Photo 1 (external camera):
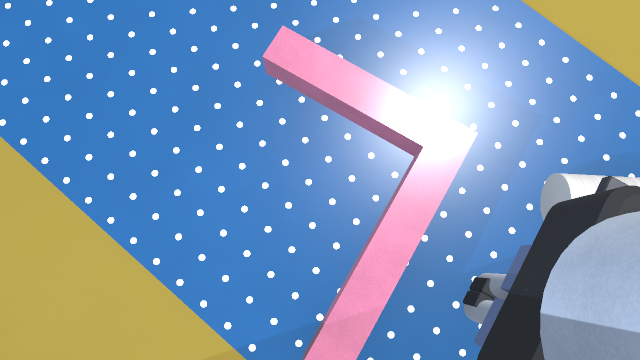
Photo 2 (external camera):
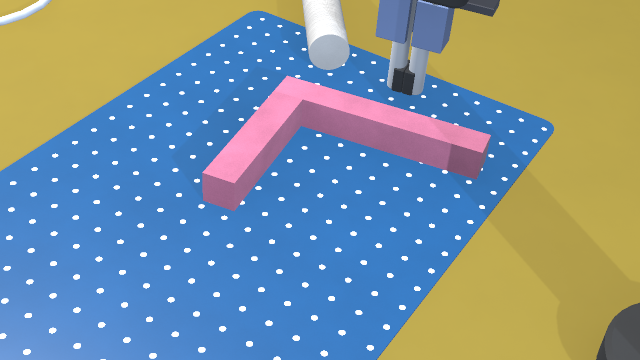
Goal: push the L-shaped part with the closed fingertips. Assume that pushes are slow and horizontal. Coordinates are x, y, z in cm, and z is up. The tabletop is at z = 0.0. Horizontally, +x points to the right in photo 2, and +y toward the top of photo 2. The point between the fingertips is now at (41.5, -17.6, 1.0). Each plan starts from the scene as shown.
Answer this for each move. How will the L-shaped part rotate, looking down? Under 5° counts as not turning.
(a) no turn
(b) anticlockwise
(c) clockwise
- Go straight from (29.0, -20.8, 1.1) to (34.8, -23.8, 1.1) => a
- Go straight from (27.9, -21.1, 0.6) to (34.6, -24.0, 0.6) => a
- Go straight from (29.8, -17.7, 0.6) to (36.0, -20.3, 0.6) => c
